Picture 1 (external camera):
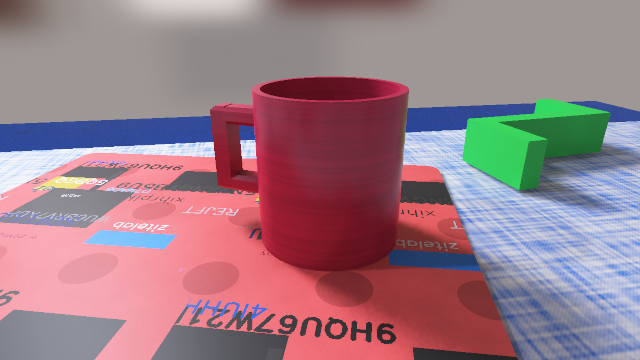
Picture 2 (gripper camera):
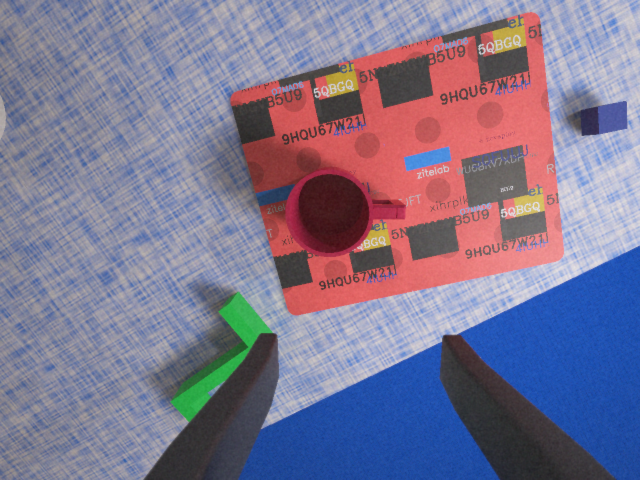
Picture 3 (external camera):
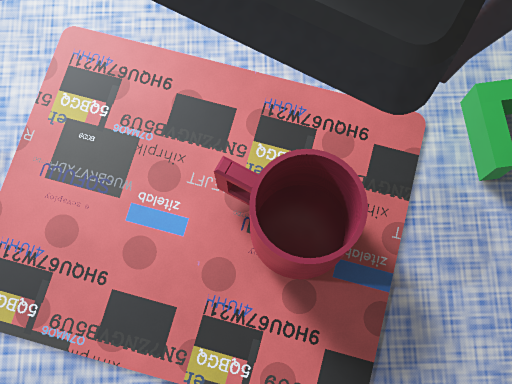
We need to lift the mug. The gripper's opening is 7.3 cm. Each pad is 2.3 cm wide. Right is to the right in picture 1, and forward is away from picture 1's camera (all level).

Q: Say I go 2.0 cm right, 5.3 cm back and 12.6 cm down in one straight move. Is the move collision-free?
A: Yes
